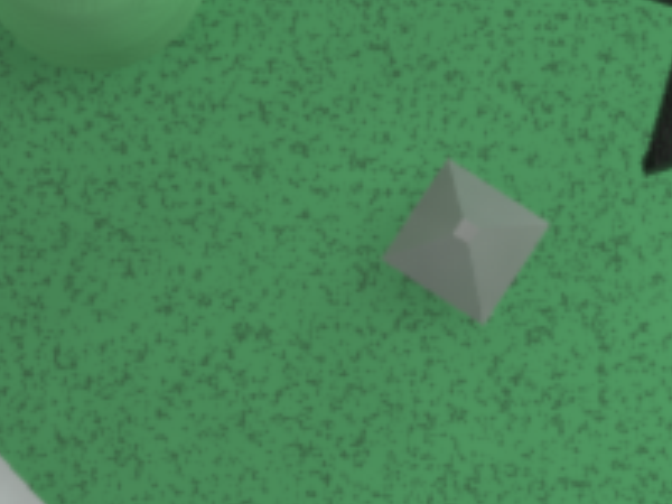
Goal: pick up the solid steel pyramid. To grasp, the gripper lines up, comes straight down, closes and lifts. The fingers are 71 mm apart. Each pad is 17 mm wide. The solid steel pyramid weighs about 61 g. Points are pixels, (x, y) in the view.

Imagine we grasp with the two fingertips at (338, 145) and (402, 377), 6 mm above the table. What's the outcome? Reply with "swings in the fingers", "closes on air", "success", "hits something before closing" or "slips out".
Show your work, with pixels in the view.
Way in: clear.
Between the pads: nothing. They close 3 mm short of it.
Answer: closes on air
